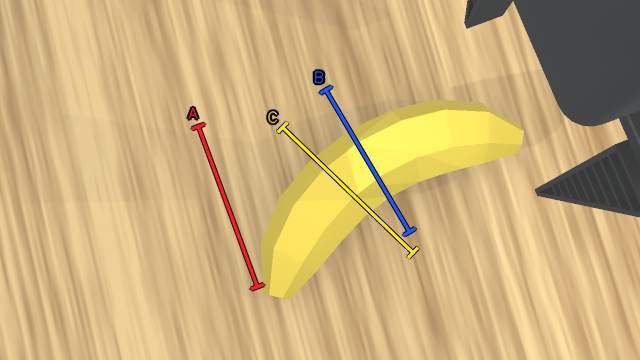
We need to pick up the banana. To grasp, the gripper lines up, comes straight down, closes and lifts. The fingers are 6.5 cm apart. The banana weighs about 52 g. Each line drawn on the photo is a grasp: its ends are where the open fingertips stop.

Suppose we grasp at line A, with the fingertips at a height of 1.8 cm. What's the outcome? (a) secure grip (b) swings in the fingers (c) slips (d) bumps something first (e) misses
e
